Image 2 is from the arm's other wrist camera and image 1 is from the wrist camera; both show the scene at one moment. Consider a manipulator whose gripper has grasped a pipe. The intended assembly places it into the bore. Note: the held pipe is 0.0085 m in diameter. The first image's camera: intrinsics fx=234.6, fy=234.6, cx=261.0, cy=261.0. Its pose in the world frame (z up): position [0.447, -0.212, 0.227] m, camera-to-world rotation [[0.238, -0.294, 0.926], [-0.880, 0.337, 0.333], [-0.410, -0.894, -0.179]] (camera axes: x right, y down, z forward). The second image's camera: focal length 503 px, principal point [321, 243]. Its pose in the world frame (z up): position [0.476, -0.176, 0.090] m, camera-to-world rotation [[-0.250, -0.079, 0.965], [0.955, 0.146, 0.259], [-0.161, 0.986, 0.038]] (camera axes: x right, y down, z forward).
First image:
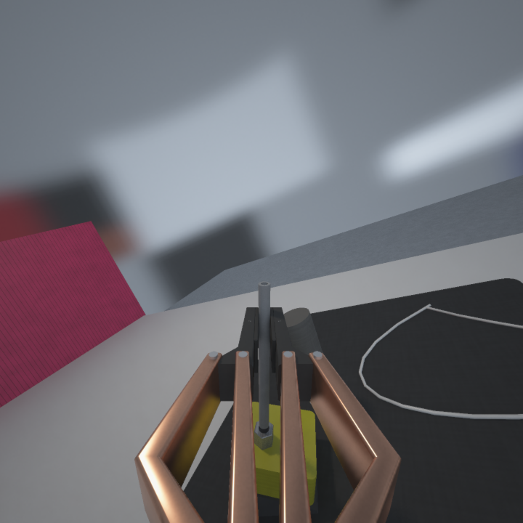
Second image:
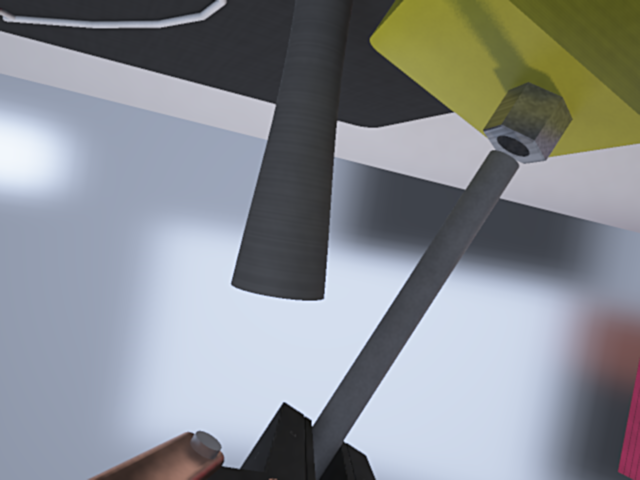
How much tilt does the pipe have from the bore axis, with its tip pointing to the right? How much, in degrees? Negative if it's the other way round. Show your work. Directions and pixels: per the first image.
Tip at [263, 424]
50 mm back along its center line: [264, 376]
If it were straight, that would be at [264, 376]
The difference has a component of 0.0 px to the left
At about 1.26 px/mm, that's 0.0 / 1.26 = 0.0 mm
Its tail end leans asin(0.0 / 50) = 0° that way
So: 0
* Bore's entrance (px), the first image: [263, 428]
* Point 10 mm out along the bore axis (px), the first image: [263, 419]
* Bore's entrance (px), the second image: [512, 146]
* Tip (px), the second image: [504, 159]
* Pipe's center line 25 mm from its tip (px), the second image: [452, 239]
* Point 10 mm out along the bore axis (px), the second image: [492, 177]
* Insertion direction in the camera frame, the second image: [0.55, -0.83, 0.05]
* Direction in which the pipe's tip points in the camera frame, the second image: [0.55, -0.83, 0.05]
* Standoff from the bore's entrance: 4.3 mm
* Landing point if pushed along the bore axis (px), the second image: [513, 146]
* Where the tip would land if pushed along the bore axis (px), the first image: [263, 428]
